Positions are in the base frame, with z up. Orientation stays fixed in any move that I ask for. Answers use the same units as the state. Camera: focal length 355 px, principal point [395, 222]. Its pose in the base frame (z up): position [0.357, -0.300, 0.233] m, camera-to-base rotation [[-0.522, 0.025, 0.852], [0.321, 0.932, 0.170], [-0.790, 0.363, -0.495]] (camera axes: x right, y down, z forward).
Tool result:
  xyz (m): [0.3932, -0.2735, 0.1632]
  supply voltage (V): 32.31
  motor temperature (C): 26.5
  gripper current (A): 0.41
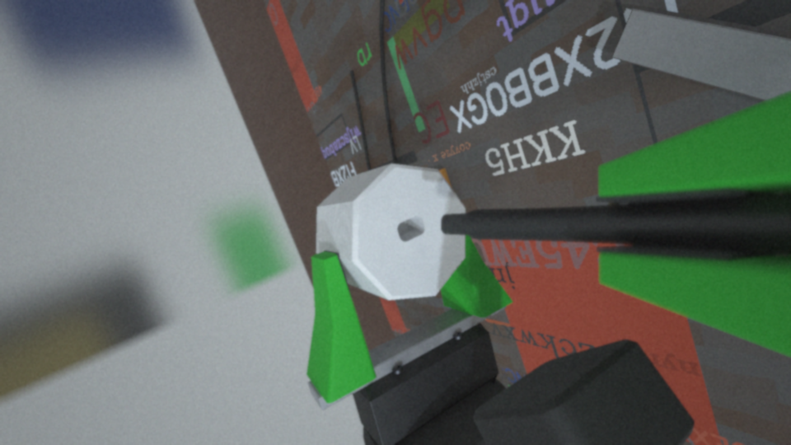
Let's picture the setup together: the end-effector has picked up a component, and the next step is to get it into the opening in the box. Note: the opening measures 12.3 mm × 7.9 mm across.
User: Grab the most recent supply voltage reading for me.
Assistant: 32.31 V
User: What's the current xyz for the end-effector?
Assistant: [0.3932, -0.2735, 0.1632]
